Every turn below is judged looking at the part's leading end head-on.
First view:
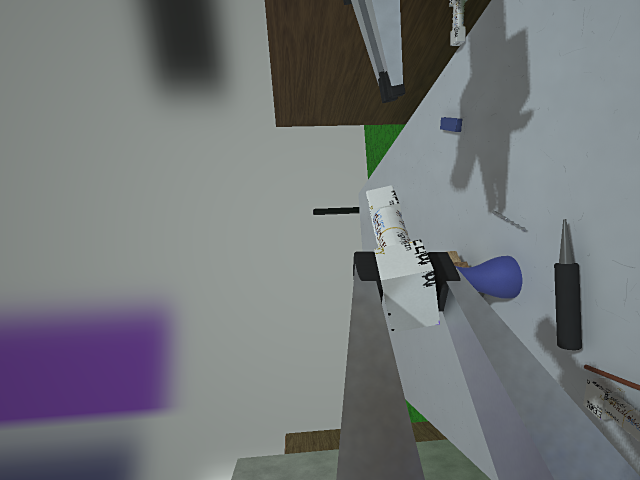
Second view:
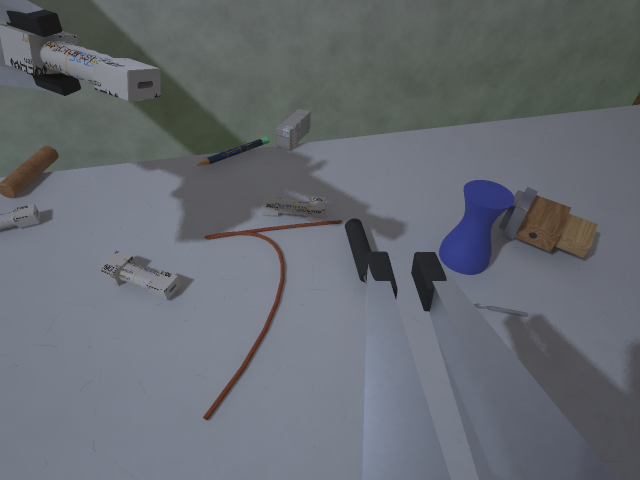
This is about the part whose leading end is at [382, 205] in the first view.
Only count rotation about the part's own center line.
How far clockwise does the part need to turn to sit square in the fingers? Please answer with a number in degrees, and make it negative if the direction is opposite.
-14.5
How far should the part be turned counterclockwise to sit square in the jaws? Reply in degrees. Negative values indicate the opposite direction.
14.5
